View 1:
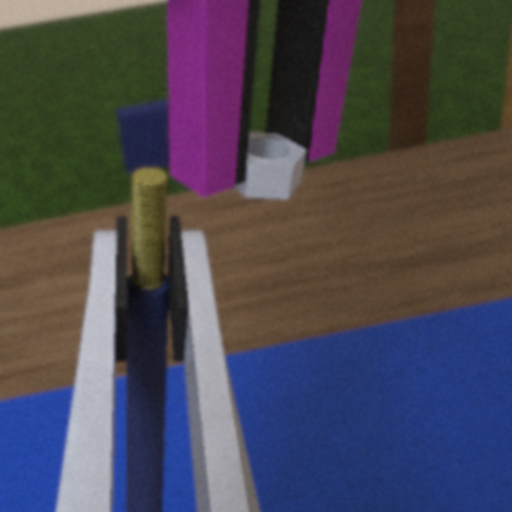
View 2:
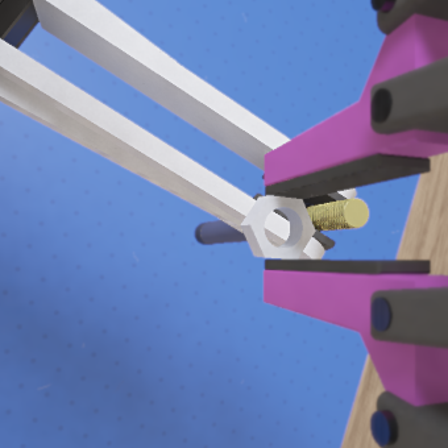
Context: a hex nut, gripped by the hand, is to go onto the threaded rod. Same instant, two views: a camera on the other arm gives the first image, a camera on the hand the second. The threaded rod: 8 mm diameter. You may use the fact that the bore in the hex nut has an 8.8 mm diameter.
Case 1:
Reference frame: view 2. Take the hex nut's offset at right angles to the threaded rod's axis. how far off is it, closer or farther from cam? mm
closer, 28.5 mm
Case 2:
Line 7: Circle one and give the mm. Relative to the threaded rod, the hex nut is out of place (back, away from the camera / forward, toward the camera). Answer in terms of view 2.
Forward, toward the camera, 28.5 mm
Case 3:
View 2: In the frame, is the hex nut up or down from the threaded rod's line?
It's down from the line in the frame.
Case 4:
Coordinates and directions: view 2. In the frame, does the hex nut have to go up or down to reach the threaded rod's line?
It has to go up in the frame.
